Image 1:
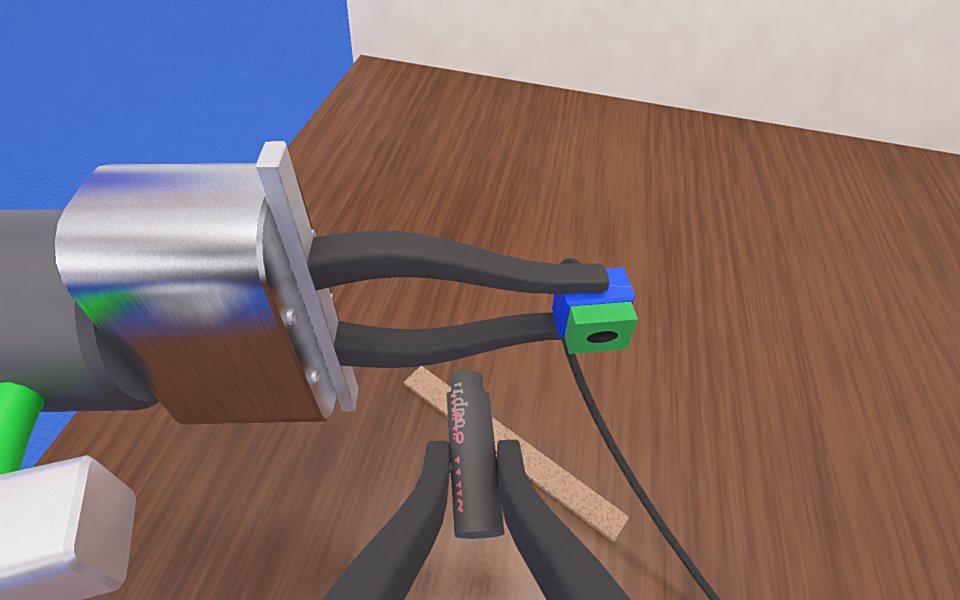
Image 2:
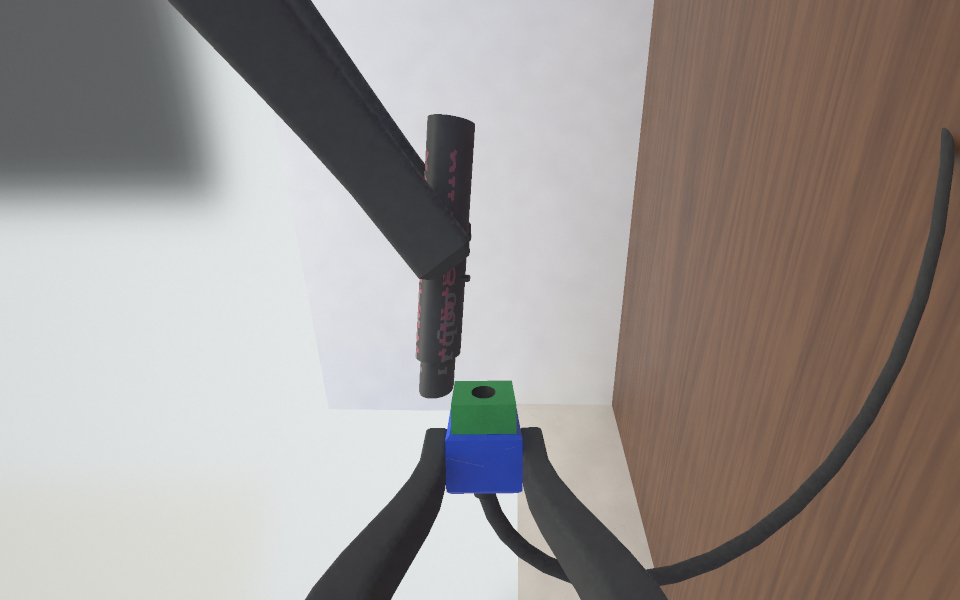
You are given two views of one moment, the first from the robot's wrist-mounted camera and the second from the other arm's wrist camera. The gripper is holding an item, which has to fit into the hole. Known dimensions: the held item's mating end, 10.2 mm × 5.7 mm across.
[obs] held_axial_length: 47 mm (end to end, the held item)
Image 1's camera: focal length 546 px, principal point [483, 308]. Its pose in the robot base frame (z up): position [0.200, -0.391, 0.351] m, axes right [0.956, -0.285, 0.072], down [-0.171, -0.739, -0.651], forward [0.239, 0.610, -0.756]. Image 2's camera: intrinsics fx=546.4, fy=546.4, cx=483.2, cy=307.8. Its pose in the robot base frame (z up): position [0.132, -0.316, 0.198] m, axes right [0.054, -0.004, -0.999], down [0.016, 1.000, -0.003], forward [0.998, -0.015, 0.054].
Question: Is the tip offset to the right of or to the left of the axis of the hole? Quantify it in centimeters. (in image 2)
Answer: left, 1.02 cm

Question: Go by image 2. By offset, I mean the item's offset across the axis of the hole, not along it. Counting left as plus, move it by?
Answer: -10.2 mm

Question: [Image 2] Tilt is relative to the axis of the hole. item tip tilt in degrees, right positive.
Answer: -5

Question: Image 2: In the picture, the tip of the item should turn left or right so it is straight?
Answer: right

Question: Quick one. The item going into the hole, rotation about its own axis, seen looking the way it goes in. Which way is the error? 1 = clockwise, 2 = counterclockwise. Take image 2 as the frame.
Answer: 1

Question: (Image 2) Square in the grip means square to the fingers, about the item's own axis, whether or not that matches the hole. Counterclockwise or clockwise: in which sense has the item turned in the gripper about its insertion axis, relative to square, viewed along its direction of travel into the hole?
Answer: Clockwise

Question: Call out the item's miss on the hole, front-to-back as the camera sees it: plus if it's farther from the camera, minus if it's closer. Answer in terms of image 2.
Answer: -48.1 mm

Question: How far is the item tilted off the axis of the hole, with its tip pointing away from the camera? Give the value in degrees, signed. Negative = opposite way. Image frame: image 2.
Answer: 1
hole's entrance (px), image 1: [602, 337]
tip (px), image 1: [466, 374]
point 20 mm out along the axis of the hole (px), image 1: [618, 386]
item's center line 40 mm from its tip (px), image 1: [477, 507]
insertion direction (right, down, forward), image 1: [-0.11, -0.76, 0.65]
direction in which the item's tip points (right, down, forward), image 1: [-0.09, -0.81, 0.58]
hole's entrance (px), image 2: [483, 391]
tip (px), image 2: [436, 389]
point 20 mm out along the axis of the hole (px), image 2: [482, 320]
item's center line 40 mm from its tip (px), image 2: [449, 163]
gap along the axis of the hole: 1.61 cm
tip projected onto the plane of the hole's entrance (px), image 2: [438, 473]
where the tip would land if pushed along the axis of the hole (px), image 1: [461, 333]

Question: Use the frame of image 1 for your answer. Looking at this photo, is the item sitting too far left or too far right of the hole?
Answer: It's sitting too far left.

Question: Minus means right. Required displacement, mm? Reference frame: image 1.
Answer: -45.5 mm
